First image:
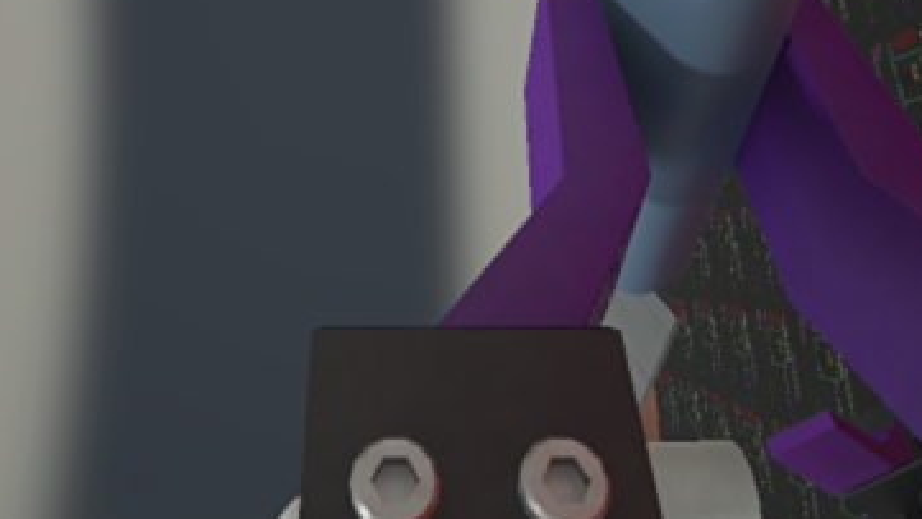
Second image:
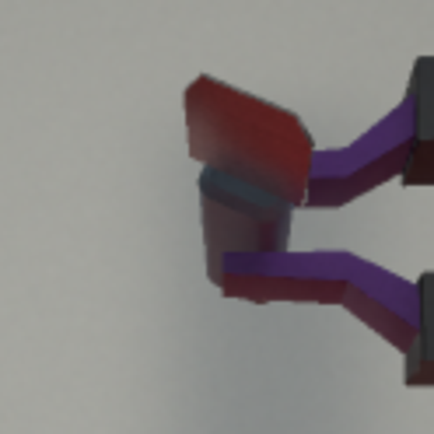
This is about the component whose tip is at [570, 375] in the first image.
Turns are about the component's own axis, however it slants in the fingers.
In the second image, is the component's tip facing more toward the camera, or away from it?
Toward
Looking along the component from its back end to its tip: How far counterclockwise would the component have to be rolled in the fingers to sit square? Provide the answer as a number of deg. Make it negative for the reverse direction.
-27
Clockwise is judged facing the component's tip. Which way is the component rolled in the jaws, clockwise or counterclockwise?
Clockwise
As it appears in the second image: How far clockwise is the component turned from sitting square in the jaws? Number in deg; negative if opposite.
27
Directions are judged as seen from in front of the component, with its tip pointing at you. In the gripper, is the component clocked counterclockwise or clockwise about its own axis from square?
Clockwise
